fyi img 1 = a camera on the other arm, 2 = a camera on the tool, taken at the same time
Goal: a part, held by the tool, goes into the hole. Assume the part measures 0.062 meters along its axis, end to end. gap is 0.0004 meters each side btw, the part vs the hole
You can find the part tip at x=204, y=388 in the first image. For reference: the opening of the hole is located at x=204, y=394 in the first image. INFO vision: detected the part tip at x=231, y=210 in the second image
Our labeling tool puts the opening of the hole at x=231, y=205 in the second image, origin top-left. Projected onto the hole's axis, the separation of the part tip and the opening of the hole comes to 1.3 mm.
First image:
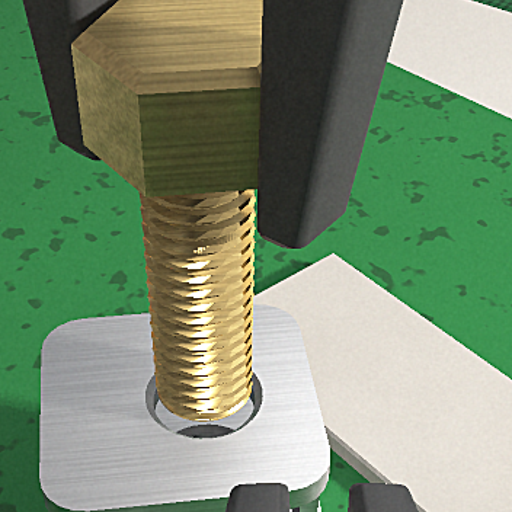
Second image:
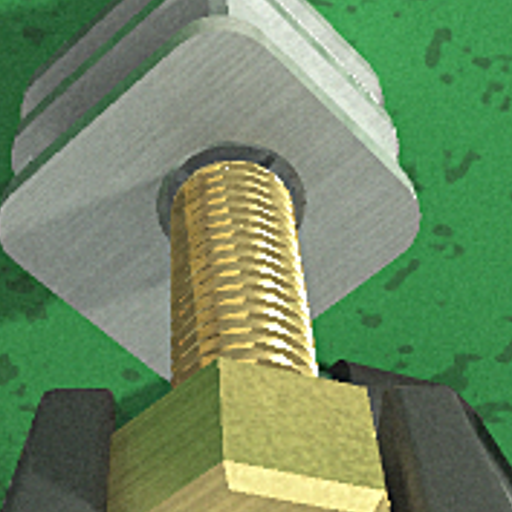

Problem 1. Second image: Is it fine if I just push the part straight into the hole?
Yes. It's lined up and straight, so push it straight in.
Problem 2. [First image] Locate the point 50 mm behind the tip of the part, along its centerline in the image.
x=194, y=116
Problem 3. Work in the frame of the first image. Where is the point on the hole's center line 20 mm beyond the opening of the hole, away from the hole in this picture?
x=200, y=302
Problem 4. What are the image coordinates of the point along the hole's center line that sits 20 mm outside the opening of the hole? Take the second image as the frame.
x=238, y=297
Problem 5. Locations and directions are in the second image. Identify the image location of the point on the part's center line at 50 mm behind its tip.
x=252, y=487
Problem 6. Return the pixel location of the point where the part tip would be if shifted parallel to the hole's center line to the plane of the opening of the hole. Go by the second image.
x=231, y=205
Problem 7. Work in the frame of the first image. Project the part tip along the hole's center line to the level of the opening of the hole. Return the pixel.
x=204, y=394
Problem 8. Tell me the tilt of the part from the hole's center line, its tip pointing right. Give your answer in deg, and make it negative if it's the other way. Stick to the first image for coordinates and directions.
0
